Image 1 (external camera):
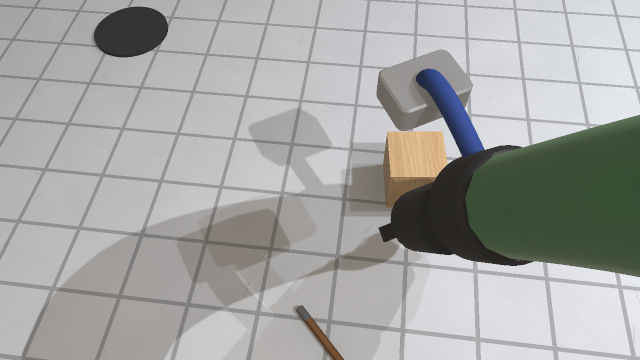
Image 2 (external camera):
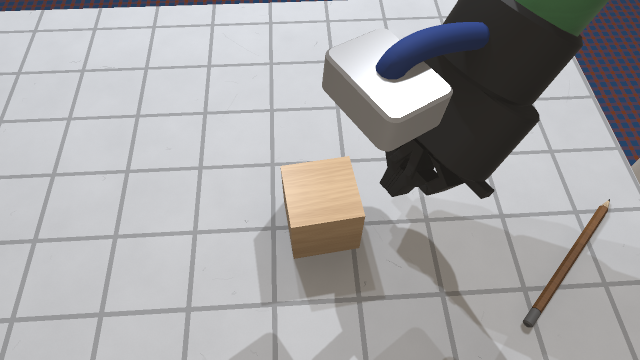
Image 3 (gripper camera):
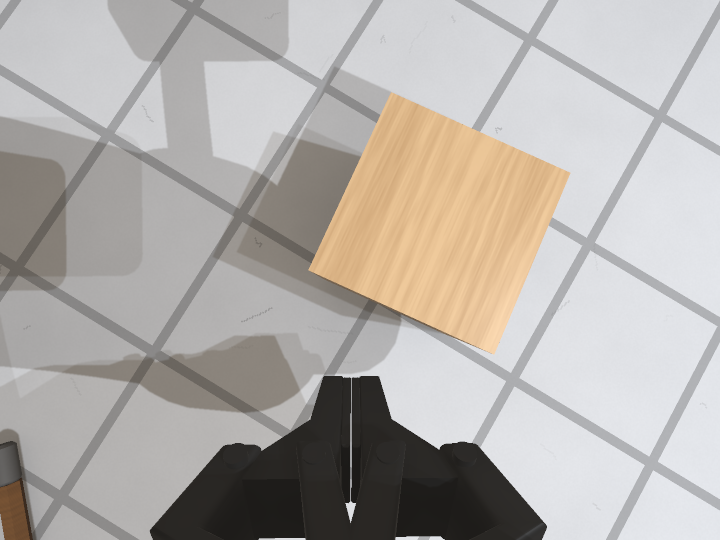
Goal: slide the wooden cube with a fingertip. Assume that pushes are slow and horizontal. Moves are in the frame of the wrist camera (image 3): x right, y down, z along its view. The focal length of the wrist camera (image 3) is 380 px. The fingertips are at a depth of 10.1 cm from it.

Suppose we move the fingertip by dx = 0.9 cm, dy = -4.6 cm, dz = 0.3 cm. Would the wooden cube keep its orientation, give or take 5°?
No

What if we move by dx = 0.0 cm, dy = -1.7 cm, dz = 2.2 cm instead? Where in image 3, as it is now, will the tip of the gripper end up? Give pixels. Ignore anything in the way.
(352, 328)

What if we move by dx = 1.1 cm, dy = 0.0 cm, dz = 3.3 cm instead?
(384, 371)

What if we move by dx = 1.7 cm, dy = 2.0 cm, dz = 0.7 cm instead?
(410, 467)

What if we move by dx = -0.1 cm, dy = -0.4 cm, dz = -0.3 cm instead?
(348, 394)

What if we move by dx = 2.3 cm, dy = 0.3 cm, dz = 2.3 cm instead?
(422, 390)

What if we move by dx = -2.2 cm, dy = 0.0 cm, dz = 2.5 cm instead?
(285, 377)
